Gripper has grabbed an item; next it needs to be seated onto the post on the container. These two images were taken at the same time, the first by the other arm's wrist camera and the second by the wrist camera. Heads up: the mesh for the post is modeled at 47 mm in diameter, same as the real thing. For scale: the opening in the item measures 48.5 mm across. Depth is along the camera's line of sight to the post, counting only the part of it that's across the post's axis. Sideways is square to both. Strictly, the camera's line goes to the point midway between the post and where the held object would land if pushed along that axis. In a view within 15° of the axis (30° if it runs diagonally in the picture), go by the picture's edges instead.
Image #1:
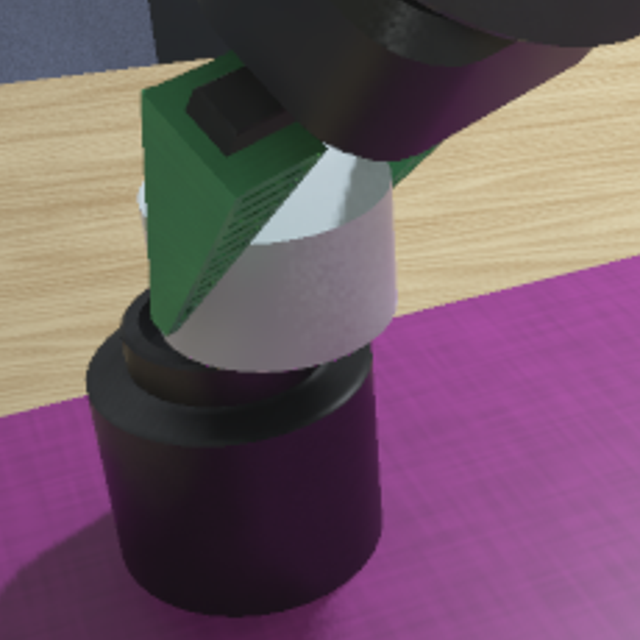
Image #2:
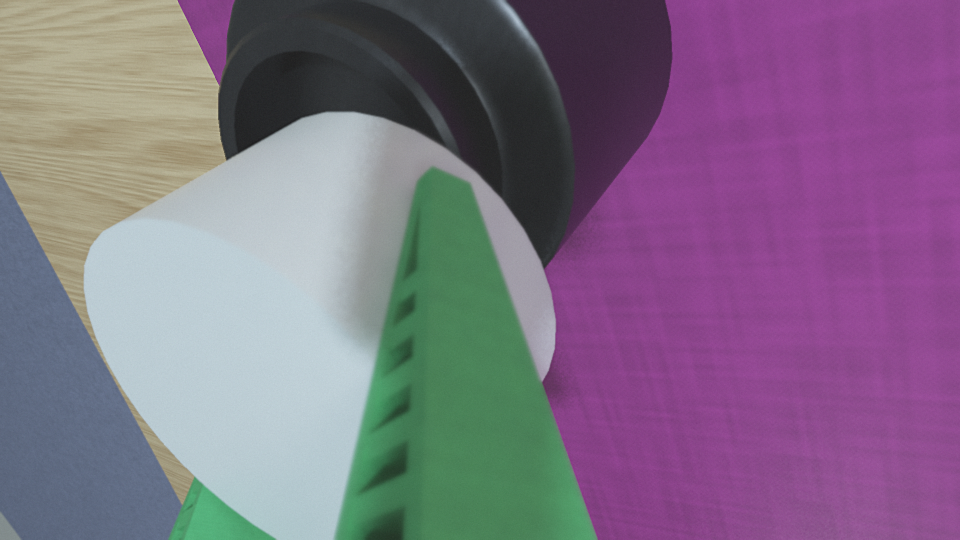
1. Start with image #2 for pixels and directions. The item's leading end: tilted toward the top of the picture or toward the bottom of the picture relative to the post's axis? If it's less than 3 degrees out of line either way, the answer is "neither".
neither

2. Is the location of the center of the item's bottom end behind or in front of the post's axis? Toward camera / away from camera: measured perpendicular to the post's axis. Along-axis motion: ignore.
In front

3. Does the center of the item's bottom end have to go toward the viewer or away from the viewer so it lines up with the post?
Away
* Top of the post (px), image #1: (222, 311)
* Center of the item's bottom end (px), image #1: (277, 306)
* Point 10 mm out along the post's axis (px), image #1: (216, 272)
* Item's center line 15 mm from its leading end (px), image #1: (271, 245)
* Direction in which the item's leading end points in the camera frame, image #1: [0.08, 0.80, 0.59]
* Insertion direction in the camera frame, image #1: [0.08, 0.80, 0.59]
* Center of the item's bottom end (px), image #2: (391, 282)
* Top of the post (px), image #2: (333, 178)
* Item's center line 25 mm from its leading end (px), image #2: (275, 393)
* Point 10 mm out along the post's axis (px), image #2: (289, 208)
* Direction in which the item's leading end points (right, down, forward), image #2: [0.47, -0.52, 0.71]
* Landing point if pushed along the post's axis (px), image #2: (414, 259)
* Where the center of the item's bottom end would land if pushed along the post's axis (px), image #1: (280, 332)
